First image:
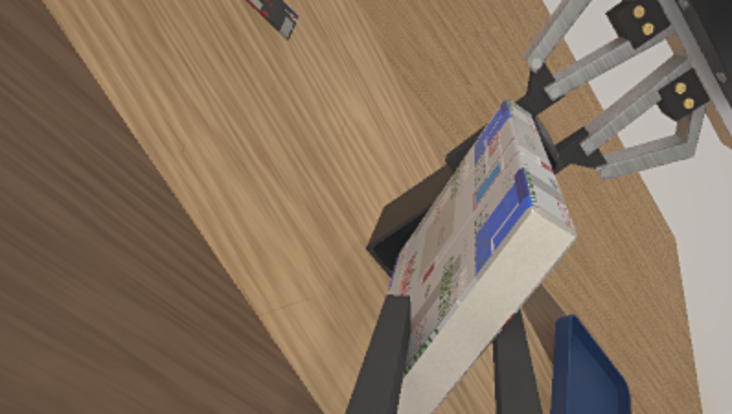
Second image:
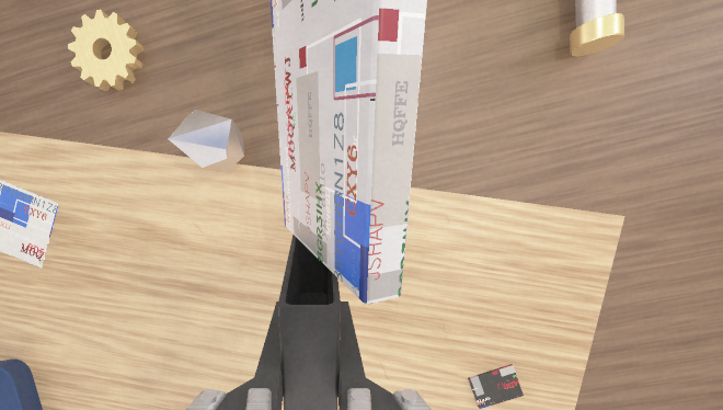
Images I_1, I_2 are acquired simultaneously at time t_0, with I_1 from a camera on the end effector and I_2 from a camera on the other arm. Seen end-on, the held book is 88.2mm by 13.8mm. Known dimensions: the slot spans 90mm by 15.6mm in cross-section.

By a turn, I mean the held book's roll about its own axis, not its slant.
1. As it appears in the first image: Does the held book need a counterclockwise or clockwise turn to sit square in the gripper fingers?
counterclockwise
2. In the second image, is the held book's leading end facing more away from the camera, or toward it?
away
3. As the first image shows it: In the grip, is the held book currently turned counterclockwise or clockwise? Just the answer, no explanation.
clockwise
